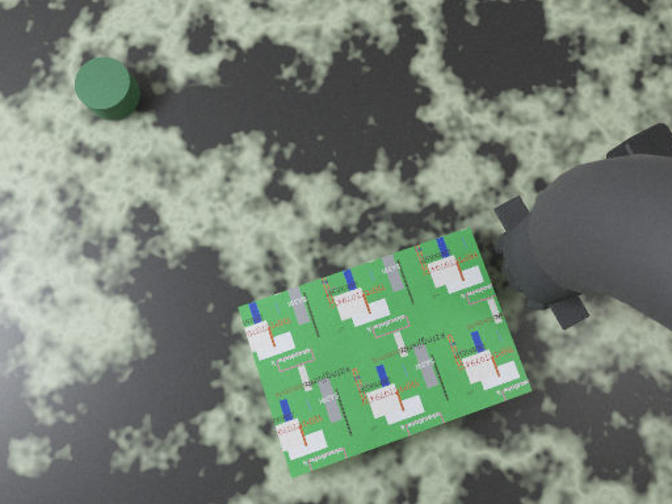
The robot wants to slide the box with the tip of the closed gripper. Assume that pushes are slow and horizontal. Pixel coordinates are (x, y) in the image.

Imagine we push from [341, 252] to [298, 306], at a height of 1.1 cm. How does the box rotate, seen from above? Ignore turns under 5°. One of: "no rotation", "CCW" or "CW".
CCW
